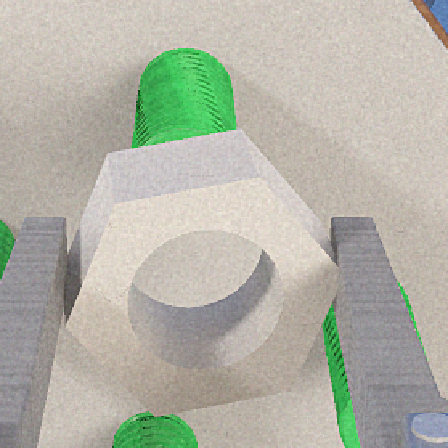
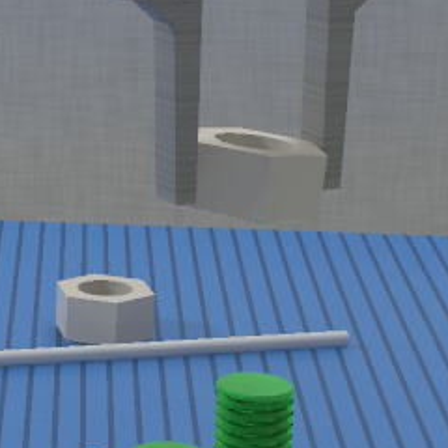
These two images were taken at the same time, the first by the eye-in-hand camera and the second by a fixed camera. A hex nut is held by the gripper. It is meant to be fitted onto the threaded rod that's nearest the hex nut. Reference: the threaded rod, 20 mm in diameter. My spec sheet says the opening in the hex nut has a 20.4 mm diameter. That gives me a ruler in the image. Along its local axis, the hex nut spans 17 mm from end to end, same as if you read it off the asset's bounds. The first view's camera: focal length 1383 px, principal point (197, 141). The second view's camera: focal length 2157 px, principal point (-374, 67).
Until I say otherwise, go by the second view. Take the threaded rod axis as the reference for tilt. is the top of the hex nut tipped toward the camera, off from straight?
no
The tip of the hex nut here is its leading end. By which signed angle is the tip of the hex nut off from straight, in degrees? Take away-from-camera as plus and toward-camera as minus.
-3°
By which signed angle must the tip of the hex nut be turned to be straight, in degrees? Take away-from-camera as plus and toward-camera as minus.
+3°
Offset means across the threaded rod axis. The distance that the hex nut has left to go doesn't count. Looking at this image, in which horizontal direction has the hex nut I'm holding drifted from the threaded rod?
To the left.
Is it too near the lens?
No
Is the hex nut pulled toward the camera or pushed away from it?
pushed
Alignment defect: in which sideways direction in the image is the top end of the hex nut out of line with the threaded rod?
Right
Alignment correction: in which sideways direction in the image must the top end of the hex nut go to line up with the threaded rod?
Left
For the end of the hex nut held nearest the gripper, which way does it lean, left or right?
right
